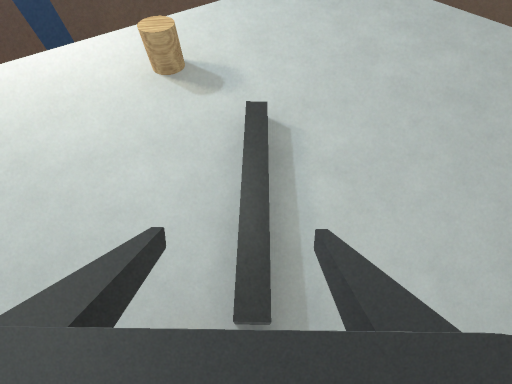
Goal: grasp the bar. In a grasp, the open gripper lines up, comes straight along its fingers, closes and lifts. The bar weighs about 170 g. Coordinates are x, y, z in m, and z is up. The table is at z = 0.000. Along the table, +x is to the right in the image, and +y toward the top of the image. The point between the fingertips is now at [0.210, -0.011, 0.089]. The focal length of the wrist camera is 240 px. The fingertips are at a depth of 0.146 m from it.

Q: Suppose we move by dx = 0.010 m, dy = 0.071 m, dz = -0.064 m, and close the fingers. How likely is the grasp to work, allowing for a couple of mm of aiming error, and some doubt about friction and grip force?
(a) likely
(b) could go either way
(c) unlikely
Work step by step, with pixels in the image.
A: Open fingertips: [210, 194] and [302, 195]
Their height above the table: 0.025 m
Way in: clear.
The fingers overlap it by 0.009 m from their tips.
Width at the pads: 0.027 m
Once gripped, the pads press on it head-on.
Weight: about 170 g
Center of mass: [255, 187]
The pads can hold that.
Answer: a
